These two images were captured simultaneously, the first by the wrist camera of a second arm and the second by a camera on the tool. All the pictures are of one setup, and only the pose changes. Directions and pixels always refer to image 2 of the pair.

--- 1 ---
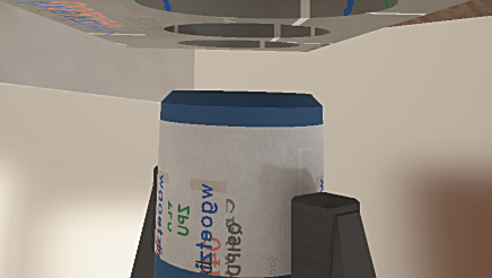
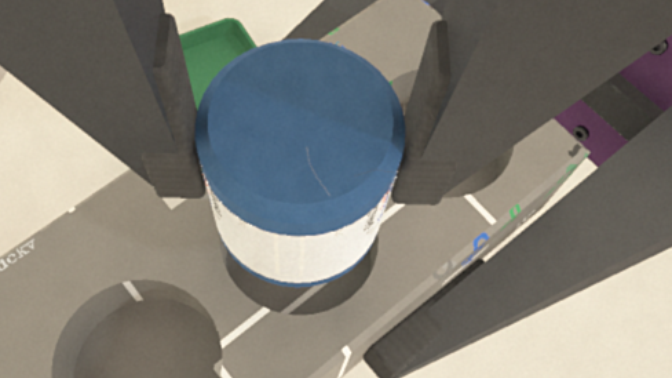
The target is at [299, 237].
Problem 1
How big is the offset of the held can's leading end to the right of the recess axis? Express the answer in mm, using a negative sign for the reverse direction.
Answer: 0

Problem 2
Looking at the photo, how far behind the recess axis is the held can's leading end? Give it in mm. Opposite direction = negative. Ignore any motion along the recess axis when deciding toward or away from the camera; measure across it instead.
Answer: 1

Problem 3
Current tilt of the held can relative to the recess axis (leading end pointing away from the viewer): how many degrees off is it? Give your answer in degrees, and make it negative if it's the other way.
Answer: 0
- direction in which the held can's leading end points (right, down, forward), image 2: [-0.01, 0.38, 0.92]

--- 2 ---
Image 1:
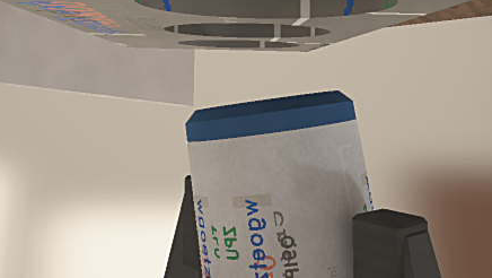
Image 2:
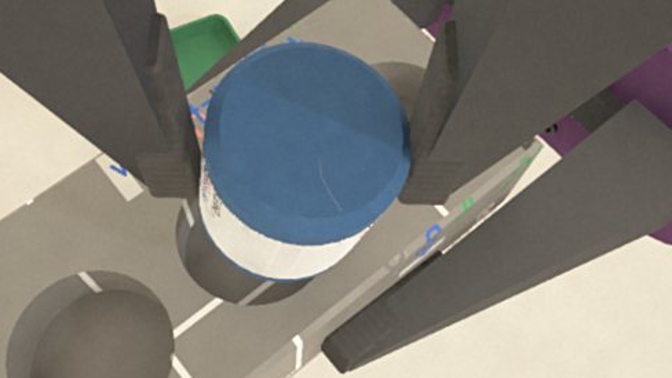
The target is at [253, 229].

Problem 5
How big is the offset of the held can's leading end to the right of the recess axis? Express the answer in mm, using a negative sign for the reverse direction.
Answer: 5

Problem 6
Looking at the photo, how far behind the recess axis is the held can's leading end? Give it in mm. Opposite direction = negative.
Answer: -1

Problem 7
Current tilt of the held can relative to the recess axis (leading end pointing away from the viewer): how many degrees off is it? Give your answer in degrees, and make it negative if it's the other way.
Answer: 6
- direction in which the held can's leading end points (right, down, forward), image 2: [-0.15, 0.29, 0.94]

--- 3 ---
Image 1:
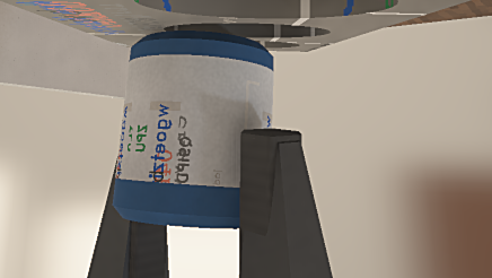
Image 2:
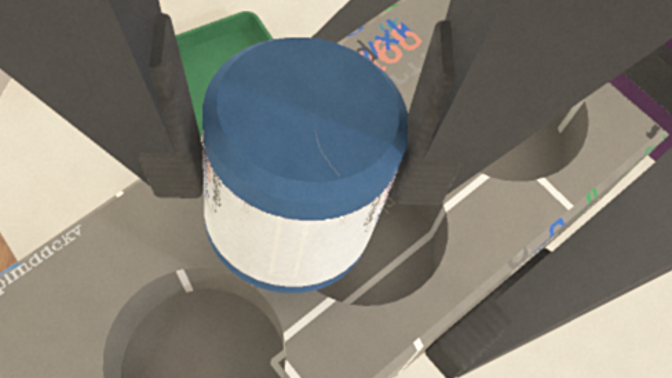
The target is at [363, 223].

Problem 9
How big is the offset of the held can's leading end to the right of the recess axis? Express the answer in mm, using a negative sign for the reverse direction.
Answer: -14

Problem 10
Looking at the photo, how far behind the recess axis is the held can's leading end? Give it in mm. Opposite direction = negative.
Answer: -3

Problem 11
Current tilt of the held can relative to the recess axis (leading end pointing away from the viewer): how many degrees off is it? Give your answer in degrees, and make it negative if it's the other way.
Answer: -8
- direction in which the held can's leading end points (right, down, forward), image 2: [-0.10, 0.50, 0.86]

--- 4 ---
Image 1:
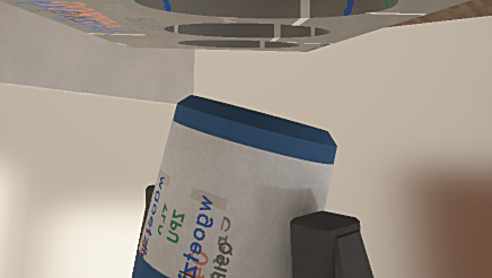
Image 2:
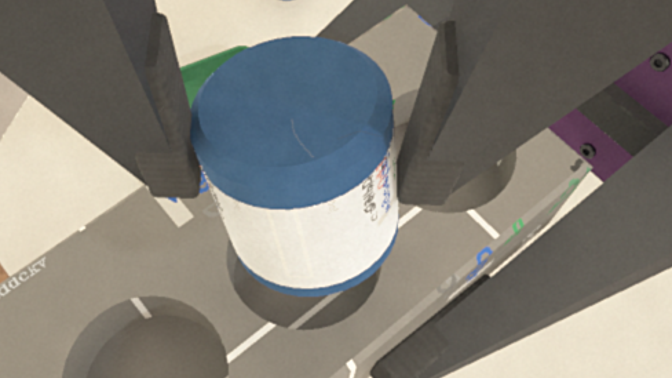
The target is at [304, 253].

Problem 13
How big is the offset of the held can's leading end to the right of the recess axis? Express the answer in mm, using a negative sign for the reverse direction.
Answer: 2

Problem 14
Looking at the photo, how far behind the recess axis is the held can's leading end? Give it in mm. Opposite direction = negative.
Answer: -1

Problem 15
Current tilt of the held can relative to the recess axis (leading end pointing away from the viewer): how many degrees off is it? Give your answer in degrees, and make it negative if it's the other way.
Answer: -11
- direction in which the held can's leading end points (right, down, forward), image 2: [0.15, 0.57, 0.81]

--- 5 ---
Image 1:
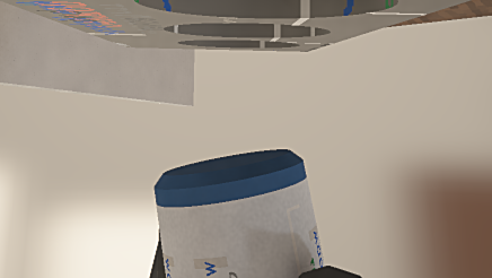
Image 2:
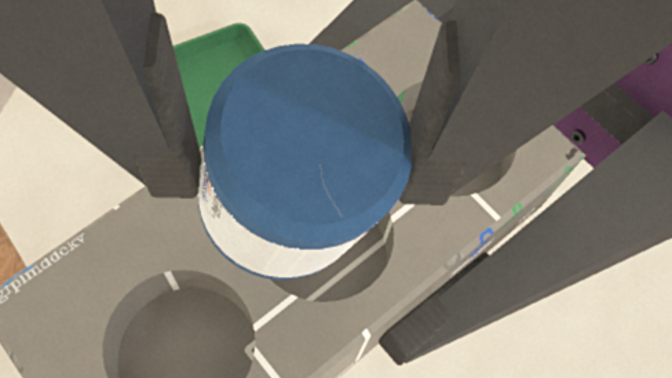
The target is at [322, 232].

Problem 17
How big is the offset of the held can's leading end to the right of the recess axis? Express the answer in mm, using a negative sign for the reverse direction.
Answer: -9

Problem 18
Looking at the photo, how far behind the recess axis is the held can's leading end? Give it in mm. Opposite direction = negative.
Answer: -4

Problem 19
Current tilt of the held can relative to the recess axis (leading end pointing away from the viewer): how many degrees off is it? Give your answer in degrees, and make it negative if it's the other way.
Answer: 7
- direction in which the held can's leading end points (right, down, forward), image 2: [-0.16, 0.26, 0.95]

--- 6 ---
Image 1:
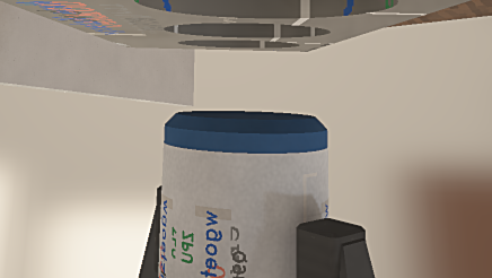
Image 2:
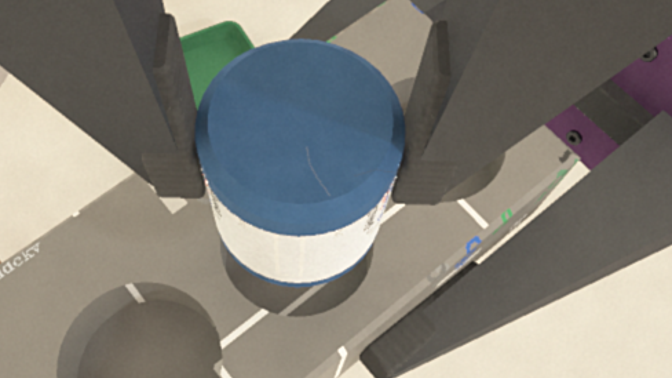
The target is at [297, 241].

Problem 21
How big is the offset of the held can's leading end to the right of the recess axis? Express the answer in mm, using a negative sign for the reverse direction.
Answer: 0

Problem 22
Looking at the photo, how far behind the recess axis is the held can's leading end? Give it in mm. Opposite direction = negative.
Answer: 0

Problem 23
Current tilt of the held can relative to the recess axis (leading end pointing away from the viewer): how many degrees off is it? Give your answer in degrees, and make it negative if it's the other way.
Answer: 0
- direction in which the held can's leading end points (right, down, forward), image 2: [-0.01, 0.38, 0.92]
